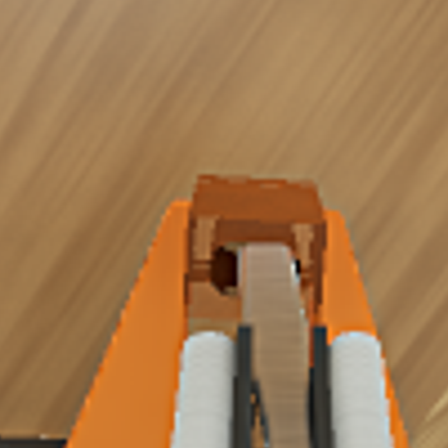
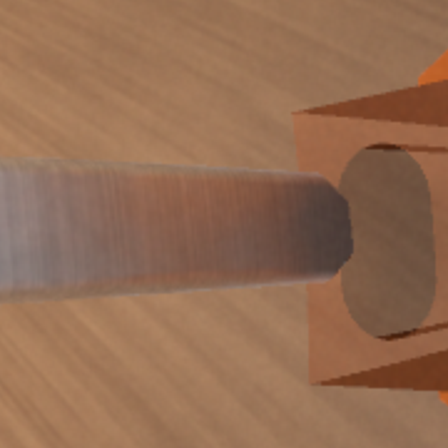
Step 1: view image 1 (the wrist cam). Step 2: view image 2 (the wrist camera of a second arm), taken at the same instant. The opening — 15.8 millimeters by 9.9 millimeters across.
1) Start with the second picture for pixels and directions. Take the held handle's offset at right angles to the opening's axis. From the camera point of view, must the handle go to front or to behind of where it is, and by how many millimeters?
To front, 4.2 mm
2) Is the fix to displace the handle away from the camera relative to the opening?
No
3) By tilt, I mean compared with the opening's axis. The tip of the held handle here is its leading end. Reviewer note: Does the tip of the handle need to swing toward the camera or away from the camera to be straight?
The tip needs to swing 2° toward the camera.
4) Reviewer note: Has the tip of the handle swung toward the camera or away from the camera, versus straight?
The tip has swung 2° away from the camera.
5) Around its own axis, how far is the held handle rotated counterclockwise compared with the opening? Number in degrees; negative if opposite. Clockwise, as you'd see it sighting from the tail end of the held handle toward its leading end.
4
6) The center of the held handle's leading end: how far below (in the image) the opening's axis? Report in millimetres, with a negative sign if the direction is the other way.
-1.4
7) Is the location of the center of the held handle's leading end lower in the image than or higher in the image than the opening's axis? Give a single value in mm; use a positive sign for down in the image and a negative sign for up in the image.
-1.4
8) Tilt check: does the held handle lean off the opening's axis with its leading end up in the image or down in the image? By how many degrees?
Down, 1°
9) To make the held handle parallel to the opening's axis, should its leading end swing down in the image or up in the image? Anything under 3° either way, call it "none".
none
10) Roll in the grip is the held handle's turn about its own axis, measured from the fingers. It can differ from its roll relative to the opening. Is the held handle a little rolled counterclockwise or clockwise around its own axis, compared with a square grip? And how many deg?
0°
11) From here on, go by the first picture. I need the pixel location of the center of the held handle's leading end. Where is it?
[265, 248]
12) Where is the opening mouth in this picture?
[254, 271]
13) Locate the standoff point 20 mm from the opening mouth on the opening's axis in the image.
[254, 302]
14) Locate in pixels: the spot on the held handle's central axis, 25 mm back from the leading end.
[270, 290]
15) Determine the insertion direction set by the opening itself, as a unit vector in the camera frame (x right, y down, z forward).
[-0.03, -0.29, 0.96]
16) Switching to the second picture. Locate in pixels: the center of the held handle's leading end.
[343, 227]
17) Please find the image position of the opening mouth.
[385, 241]
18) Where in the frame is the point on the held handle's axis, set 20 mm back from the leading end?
[204, 227]
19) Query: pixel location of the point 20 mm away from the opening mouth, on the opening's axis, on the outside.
[245, 252]
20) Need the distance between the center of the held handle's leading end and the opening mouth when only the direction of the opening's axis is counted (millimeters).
0.2 mm
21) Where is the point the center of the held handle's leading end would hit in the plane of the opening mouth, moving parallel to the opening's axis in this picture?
[344, 226]
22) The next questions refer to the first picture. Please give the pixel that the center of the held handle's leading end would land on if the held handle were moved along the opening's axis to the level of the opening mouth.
[265, 248]
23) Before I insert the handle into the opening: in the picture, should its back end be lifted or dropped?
Lifted
